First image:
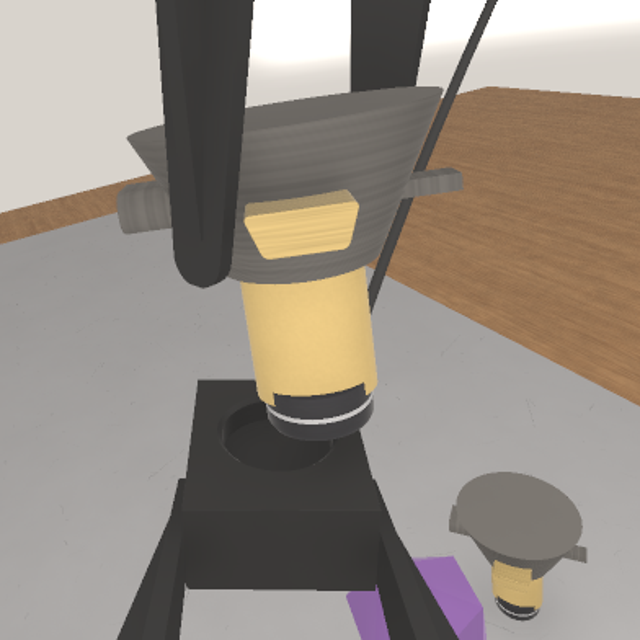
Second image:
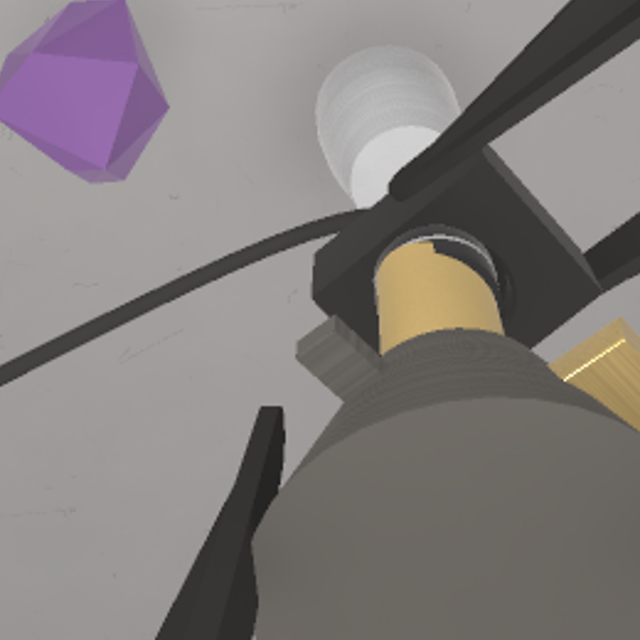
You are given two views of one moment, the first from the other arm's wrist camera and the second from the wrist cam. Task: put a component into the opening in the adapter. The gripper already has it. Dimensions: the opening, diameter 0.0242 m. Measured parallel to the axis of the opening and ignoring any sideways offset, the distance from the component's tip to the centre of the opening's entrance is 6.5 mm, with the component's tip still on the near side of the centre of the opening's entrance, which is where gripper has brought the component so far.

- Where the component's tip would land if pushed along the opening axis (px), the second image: (430, 258)
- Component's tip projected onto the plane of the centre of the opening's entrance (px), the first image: (319, 437)
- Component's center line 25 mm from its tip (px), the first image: (305, 300)
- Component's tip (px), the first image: (320, 412)
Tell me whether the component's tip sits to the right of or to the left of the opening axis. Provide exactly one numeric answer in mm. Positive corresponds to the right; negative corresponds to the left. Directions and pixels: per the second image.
-1.9
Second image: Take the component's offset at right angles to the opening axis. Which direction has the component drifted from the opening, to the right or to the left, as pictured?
It has drifted to the left.
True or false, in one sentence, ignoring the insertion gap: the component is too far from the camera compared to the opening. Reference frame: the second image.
False, it is not too far from the camera.
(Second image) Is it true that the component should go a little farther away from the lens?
Yes
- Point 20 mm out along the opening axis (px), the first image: (277, 348)
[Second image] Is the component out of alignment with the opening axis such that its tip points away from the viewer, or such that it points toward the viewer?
Toward
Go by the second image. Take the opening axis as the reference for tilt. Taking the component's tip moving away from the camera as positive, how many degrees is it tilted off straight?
-9°
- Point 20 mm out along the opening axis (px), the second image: (460, 357)
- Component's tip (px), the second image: (433, 274)
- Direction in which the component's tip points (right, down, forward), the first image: [0.16, 0.96, 0.23]
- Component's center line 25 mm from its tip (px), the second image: (448, 369)
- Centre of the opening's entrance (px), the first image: (277, 429)
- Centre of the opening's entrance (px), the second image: (449, 300)
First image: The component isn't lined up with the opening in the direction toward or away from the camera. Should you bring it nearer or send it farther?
Farther
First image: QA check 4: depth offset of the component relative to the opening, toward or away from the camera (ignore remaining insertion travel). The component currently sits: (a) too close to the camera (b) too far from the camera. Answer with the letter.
a
